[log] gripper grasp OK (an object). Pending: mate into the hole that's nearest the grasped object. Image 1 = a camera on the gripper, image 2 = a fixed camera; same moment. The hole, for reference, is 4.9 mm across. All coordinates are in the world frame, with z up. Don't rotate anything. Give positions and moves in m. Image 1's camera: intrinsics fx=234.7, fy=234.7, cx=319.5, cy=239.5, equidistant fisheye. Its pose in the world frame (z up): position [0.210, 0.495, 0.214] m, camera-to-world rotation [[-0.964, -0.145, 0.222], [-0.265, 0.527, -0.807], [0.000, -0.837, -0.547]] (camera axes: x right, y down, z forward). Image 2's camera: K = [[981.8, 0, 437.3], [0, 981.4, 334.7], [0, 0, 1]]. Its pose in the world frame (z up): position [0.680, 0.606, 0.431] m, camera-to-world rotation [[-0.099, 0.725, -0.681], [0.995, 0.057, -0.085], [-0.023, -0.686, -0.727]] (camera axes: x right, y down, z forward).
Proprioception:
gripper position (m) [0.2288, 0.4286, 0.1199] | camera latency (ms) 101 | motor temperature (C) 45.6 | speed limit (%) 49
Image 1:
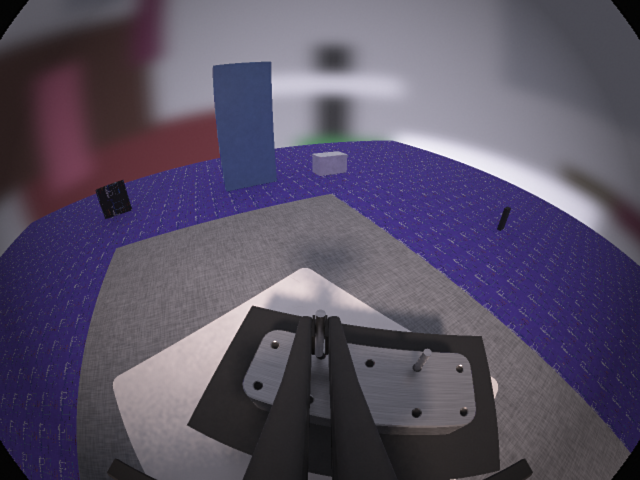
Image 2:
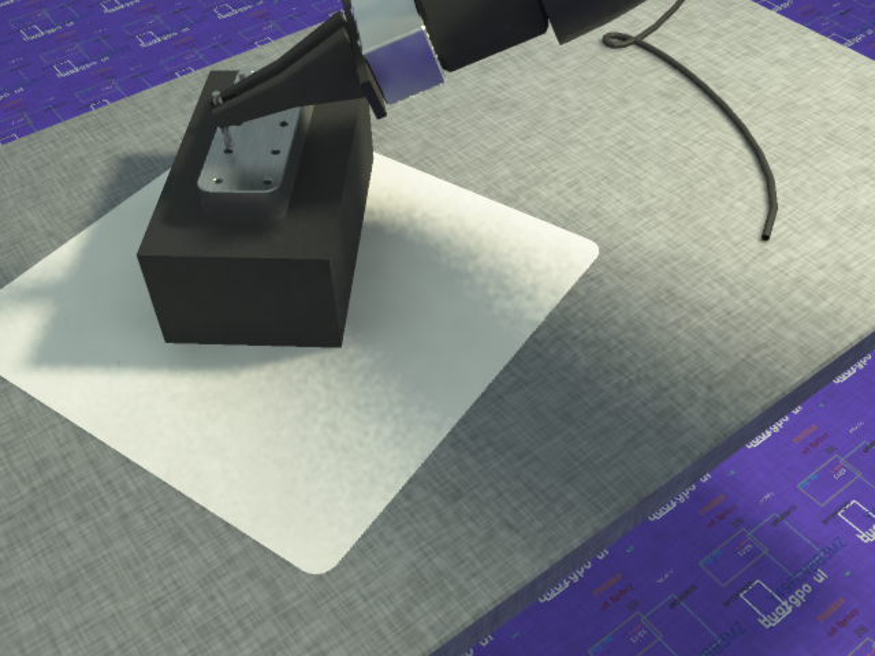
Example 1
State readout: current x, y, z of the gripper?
[0.2288, 0.4286, 0.1199]
